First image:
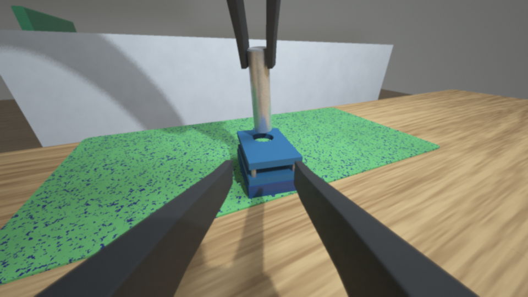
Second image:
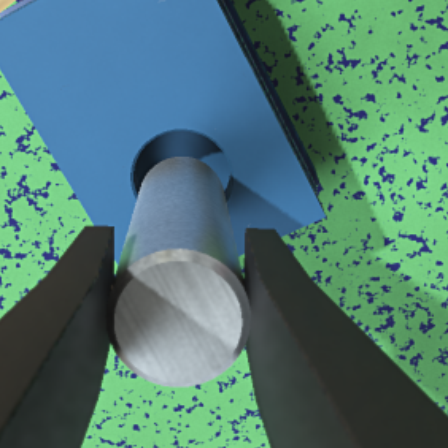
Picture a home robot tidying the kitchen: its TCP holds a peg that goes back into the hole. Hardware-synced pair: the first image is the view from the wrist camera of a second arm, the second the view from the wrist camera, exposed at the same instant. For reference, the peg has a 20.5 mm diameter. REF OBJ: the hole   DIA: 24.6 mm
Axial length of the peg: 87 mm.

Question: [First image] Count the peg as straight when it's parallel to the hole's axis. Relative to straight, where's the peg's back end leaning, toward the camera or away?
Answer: It's leaning toward the camera.
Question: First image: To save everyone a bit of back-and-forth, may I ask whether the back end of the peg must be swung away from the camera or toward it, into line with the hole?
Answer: Away
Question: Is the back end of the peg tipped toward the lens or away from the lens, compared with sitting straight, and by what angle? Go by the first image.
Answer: Toward the lens, 9°
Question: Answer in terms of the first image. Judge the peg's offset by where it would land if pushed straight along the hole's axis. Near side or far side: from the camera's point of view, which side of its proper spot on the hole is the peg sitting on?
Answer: Far side
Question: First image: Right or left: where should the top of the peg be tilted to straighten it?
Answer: right
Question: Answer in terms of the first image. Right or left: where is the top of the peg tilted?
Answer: left
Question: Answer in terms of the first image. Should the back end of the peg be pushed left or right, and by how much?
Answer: Right, 4°
